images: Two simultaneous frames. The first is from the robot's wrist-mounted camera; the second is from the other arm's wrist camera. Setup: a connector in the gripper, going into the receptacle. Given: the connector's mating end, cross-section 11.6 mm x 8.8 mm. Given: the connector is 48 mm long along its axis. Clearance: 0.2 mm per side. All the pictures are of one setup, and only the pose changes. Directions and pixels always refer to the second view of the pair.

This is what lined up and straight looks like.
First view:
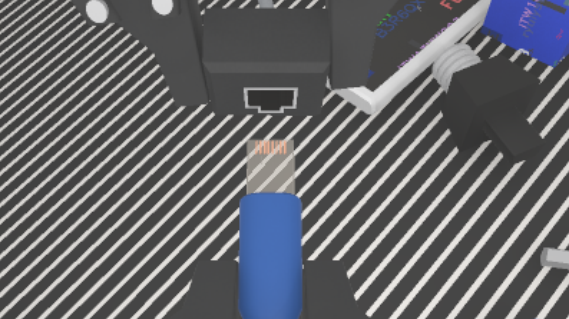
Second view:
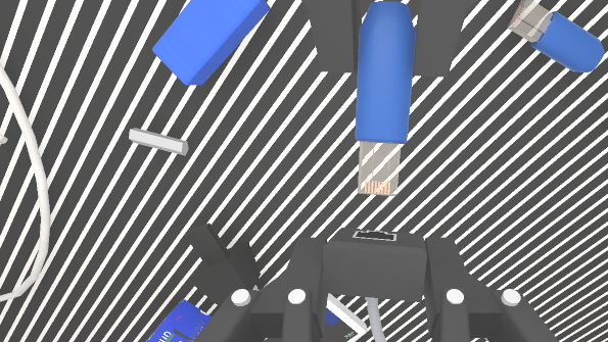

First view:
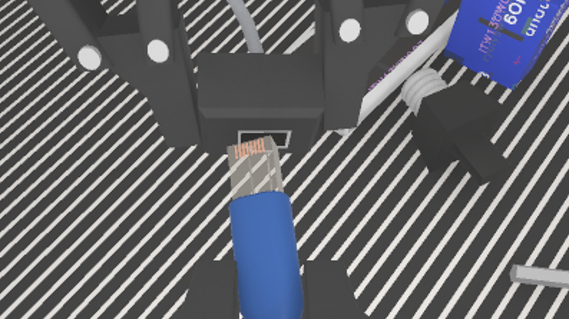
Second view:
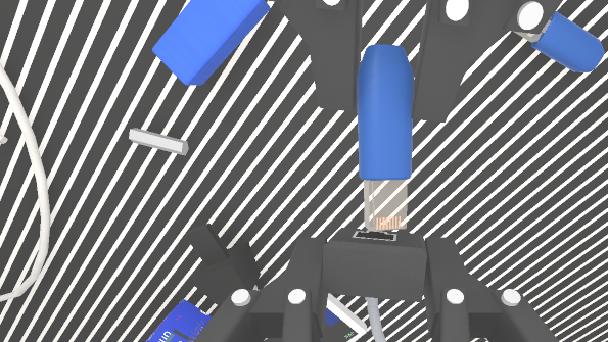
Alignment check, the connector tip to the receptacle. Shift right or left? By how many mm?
left, 3.0 mm

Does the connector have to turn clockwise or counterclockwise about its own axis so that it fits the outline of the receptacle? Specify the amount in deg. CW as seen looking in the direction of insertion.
clockwise, 20.5°

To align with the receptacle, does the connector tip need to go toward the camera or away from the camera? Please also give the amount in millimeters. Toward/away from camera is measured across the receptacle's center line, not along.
away, 2.6 mm

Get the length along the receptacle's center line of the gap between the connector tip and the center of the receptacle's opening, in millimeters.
3.3 mm

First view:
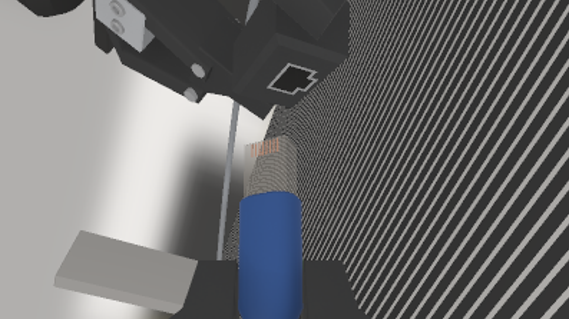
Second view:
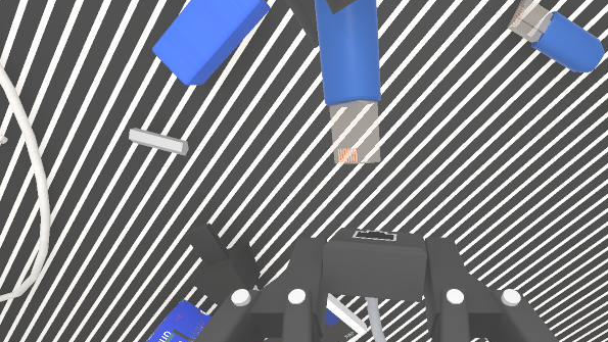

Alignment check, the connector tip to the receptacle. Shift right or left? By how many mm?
right, 6.4 mm

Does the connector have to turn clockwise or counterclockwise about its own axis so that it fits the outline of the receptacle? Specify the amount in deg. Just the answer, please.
counterclockwise, 39.0°

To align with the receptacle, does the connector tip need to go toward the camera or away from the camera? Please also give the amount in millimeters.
away, 7.6 mm

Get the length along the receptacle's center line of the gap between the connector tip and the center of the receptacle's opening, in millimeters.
22.4 mm

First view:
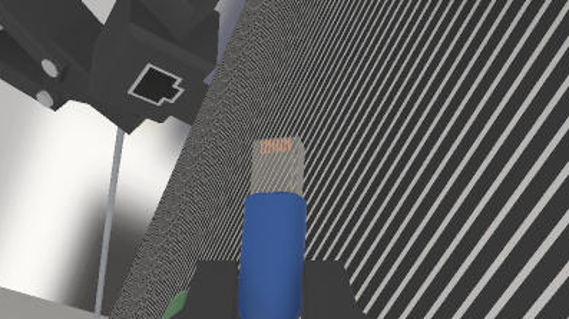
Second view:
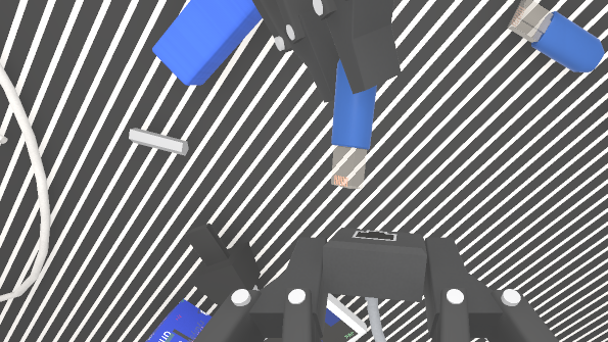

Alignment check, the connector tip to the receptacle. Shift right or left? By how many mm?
right, 10.9 mm

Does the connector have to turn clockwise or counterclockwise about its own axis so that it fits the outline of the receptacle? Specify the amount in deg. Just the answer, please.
counterclockwise, 36.4°

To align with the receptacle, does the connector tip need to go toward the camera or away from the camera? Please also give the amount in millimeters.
toward, 29.8 mm

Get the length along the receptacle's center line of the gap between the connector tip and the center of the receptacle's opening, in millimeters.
11.9 mm
